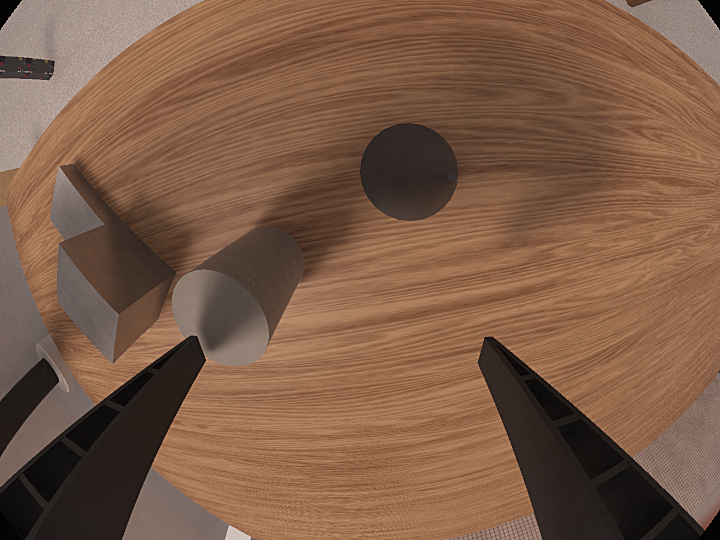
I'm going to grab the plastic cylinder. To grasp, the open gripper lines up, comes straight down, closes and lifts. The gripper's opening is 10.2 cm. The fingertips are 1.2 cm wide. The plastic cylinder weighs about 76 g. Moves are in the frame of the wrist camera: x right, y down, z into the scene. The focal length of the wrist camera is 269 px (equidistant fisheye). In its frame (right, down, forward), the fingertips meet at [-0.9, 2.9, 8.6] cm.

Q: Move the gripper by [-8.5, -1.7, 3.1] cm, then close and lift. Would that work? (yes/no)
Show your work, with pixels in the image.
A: Open fingertips: [120, 291] and [265, 295]
Their height above the table: 3.3 cm
Way in: a finger hits the plastic cylinder at [236, 319].
Answer: no

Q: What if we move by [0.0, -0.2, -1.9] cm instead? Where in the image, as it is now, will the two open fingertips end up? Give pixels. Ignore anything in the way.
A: [172, 358] and [507, 362]

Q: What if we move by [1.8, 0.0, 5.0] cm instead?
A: [282, 325] and [472, 322]

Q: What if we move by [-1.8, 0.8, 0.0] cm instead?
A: [169, 362] and [430, 376]

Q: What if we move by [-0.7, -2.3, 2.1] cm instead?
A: [209, 284] and [446, 282]
